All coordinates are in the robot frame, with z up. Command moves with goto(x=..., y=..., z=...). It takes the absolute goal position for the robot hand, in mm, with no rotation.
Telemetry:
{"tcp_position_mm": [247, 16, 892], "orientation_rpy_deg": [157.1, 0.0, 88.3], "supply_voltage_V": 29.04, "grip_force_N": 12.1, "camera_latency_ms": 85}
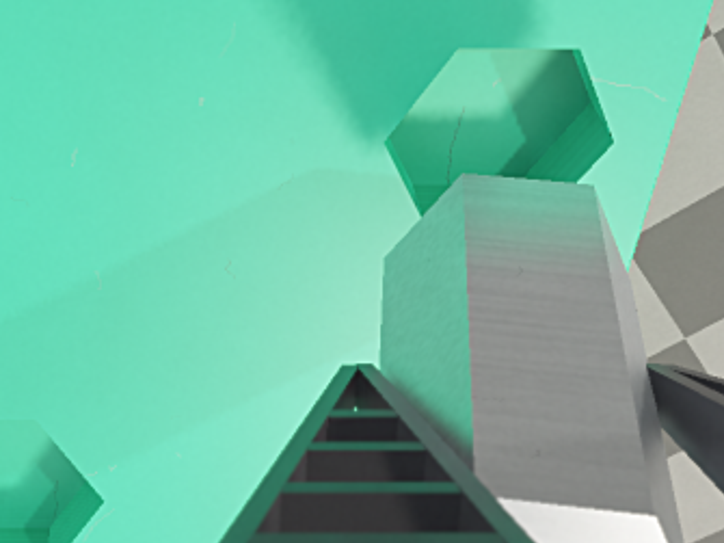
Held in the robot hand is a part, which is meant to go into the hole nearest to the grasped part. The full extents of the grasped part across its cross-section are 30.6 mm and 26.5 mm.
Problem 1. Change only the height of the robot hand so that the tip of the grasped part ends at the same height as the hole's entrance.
goto(x=247, y=16, z=872)

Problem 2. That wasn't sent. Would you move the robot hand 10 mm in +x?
goto(x=257, y=16, z=892)
